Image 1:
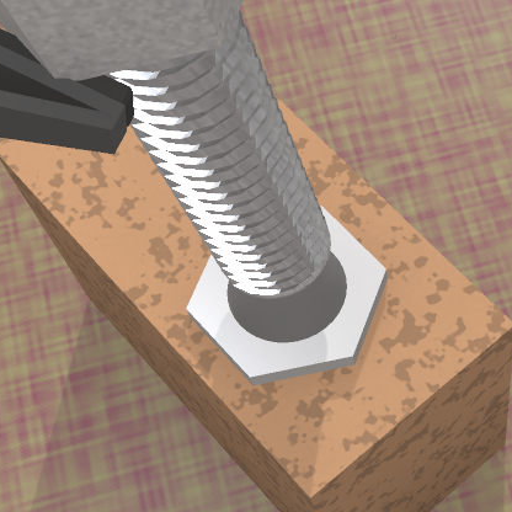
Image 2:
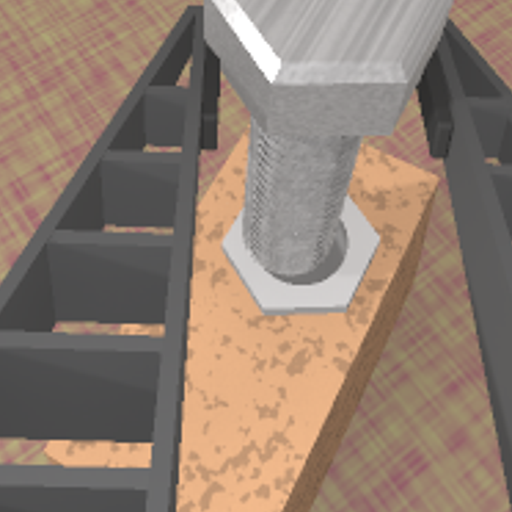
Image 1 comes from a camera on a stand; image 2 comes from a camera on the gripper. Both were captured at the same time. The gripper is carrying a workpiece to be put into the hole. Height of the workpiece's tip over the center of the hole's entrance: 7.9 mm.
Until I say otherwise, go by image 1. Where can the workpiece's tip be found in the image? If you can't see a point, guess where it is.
(276, 249)
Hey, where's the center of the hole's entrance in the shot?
(287, 288)
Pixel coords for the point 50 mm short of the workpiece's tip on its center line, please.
(187, 76)
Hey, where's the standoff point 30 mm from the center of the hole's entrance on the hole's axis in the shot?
(259, 197)
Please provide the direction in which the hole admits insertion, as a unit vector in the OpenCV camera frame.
[-0.01, 0.41, 0.91]
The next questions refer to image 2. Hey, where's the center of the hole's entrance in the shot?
(300, 240)
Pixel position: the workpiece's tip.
(287, 233)
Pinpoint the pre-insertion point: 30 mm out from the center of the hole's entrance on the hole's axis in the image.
(302, 173)
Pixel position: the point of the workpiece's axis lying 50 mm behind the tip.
(307, 119)
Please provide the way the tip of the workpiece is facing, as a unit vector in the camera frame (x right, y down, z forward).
[-0.04, 0.57, 0.82]
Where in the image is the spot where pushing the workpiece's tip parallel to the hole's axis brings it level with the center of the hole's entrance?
(287, 249)
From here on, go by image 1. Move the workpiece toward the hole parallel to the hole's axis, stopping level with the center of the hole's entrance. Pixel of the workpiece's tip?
(282, 271)
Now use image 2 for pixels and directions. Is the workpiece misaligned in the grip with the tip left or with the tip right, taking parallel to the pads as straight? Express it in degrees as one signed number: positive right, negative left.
0
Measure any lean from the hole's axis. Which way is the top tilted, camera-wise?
Toward the camera.
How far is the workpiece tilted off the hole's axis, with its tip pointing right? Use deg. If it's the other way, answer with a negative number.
-4
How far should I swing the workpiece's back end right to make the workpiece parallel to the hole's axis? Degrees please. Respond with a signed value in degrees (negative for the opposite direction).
-4
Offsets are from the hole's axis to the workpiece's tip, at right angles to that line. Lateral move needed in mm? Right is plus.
2.9 mm
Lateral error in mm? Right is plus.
-2.9 mm
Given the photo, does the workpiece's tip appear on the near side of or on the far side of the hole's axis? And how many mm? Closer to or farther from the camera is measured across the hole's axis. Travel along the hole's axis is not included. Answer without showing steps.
near side, 2.2 mm
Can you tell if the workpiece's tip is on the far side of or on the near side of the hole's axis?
near side
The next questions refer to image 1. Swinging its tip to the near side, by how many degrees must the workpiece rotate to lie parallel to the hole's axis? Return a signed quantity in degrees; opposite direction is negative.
1
